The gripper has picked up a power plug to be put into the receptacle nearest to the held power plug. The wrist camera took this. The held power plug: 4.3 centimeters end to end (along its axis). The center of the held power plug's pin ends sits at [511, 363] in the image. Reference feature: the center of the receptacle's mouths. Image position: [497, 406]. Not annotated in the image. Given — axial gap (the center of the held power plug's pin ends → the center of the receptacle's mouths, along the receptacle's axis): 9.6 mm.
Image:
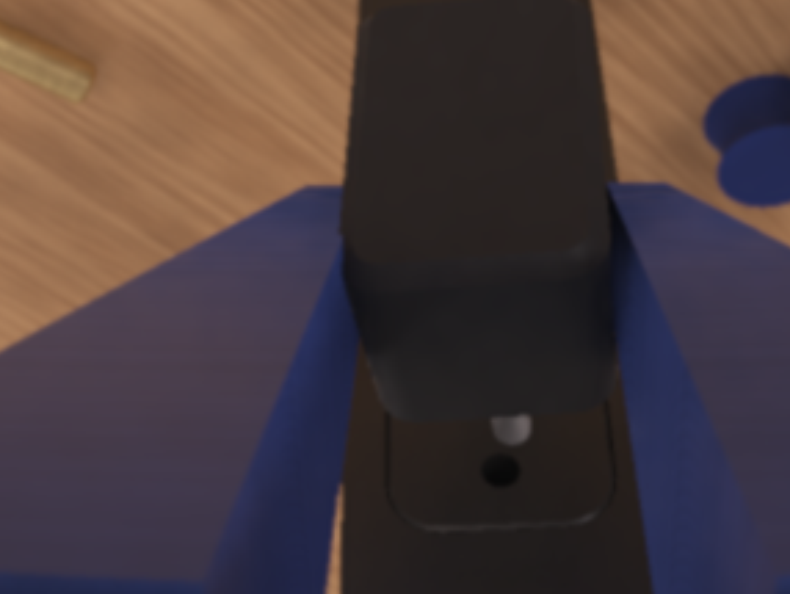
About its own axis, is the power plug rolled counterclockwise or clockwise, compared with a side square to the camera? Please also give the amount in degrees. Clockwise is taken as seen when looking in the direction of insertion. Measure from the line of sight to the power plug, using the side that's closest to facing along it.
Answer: clockwise, 7°

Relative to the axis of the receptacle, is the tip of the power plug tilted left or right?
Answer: right

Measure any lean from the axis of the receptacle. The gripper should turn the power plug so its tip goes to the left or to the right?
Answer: So the tip goes to the left.

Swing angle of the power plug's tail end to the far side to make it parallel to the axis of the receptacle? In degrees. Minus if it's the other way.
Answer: +1

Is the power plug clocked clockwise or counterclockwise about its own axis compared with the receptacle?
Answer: clockwise

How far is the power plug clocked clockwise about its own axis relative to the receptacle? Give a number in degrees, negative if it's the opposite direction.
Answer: +2

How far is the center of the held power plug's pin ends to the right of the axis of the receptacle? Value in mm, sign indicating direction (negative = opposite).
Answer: +1.7

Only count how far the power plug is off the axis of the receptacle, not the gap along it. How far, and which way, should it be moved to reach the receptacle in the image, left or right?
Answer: 1.7 mm left

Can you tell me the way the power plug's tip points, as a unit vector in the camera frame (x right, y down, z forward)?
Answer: [0.09, 0.64, 0.76]

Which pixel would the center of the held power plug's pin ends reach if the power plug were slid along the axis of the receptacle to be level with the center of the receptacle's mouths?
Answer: [510, 405]

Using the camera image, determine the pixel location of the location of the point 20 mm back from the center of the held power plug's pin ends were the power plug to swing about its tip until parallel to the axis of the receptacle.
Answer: [512, 260]
